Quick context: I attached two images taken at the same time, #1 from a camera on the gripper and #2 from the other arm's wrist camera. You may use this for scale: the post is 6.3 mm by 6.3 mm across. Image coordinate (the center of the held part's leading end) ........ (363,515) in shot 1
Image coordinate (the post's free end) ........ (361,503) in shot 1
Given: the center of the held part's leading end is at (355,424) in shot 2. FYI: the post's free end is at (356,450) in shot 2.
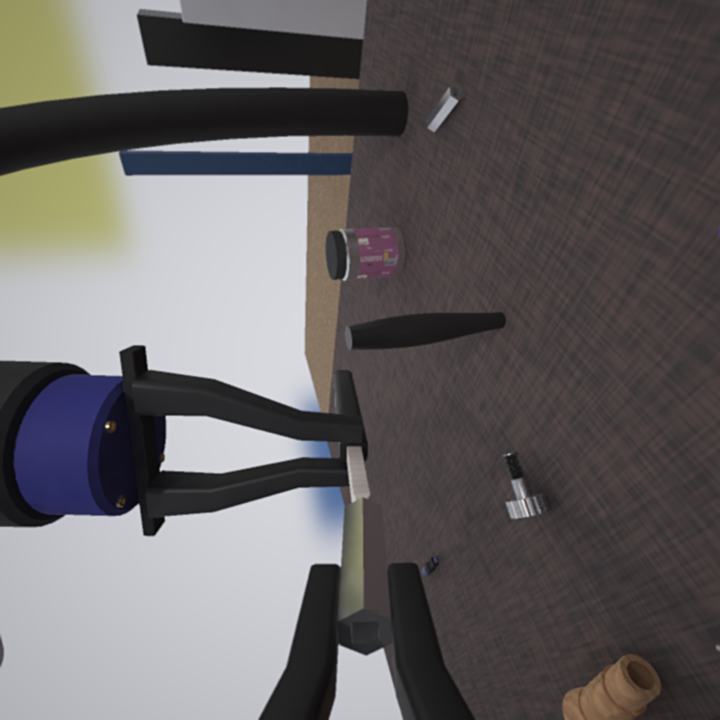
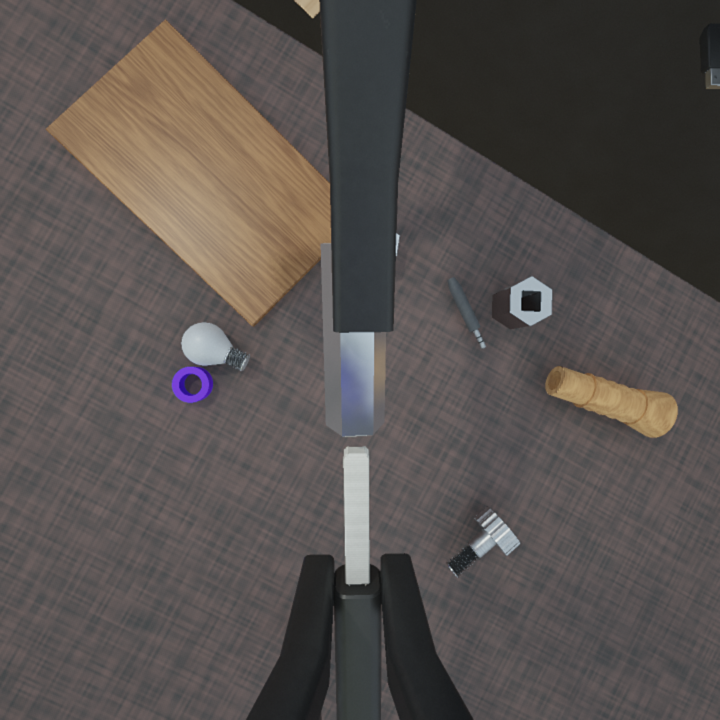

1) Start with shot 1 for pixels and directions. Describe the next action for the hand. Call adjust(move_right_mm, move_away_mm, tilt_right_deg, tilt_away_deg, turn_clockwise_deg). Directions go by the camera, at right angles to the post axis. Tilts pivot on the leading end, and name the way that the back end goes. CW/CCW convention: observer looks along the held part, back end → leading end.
adjust(0.0, 0.1, 5, 1, 5)
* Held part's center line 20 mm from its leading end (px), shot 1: (364,558)
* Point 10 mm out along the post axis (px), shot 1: (364,521)
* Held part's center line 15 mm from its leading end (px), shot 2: (355,368)
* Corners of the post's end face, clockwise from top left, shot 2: (346,446), (366,445), (366,454), (345,454)
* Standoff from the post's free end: 6.9 mm
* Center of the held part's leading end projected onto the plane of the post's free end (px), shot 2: (355,450)
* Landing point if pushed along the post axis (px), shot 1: (361,502)
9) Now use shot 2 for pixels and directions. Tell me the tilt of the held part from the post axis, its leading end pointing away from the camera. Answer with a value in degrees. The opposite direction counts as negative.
5
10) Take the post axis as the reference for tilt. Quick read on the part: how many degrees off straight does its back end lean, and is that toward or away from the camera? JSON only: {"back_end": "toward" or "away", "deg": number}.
{"back_end": "toward", "deg": 5}
